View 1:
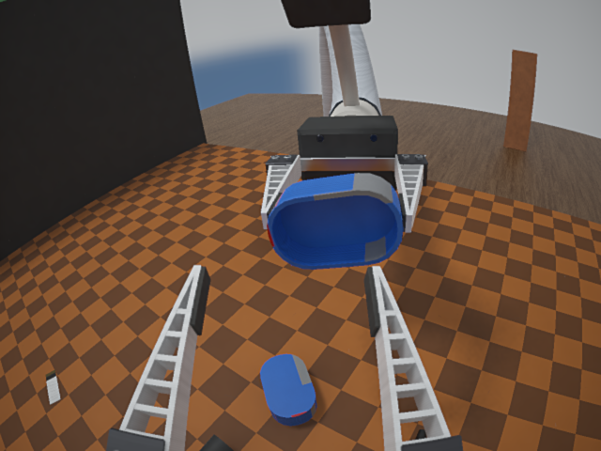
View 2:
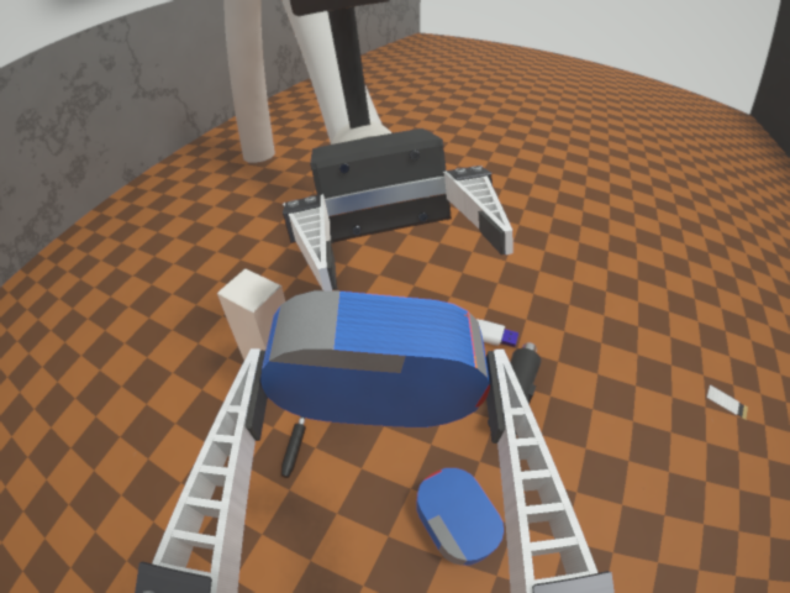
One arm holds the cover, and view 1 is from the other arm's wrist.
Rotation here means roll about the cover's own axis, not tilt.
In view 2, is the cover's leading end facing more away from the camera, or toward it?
away
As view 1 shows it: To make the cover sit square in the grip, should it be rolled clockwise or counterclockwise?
clockwise
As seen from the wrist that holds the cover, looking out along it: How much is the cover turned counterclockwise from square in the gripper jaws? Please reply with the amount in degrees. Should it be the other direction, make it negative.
-8.2
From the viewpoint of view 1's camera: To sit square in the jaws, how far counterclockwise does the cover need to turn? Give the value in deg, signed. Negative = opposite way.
-8.2
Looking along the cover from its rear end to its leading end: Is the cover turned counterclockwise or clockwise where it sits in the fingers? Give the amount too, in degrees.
clockwise, 8.2°
